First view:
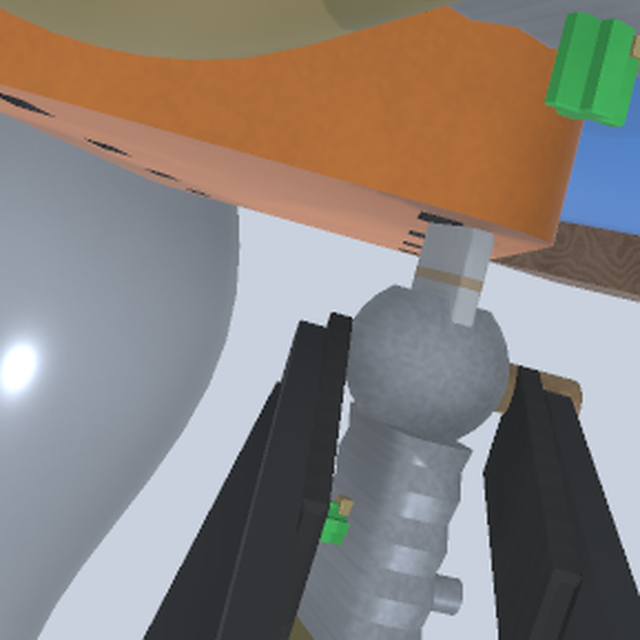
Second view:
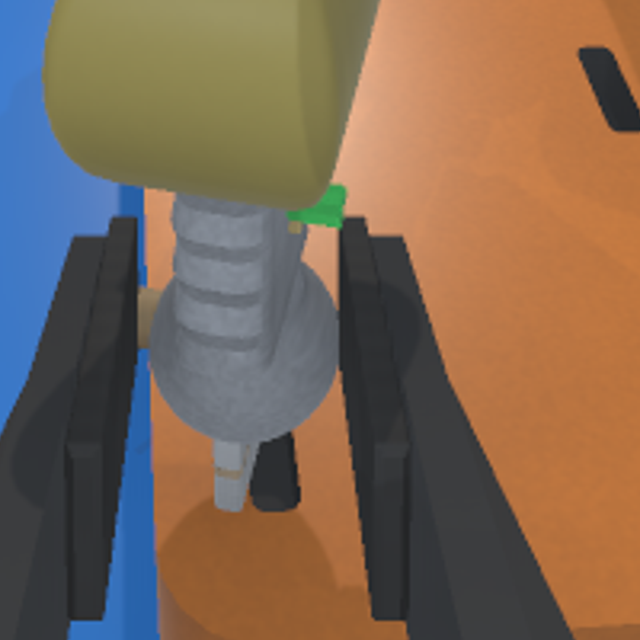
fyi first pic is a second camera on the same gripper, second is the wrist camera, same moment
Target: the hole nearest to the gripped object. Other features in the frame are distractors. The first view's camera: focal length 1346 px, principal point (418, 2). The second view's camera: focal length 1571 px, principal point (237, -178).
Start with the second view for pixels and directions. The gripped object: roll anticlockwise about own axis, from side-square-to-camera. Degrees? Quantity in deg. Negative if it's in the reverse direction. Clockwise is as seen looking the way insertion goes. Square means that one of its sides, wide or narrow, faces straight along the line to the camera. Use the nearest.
-13

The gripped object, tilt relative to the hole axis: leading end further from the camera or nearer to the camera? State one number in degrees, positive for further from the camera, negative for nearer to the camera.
0

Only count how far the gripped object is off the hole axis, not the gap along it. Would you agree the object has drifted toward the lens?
Yes

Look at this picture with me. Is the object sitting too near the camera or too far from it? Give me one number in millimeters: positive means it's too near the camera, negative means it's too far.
+1.2 mm

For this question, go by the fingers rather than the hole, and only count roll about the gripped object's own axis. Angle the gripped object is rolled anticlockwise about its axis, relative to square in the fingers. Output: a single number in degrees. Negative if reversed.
-13

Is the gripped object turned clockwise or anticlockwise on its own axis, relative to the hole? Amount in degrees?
Clockwise, 17°

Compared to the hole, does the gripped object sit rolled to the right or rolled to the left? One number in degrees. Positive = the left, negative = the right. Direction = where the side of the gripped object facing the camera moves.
17

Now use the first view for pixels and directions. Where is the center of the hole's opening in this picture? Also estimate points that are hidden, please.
(439, 221)

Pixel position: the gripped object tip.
(460, 228)

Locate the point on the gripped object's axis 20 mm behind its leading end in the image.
(394, 476)

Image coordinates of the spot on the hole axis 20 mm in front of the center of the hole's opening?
(373, 466)

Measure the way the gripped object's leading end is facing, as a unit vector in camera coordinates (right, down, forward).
[0.27, -0.94, 0.20]

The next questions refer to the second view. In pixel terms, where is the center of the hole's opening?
(268, 434)

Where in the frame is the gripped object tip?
(245, 447)

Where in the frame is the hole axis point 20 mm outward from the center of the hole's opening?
(270, 229)

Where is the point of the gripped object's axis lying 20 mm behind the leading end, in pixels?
(244, 241)

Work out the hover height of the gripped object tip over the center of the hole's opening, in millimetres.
0.2 mm

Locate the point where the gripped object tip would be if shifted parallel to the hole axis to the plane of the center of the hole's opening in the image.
(245, 448)

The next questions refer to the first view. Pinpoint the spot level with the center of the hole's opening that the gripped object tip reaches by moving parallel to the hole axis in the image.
(461, 226)
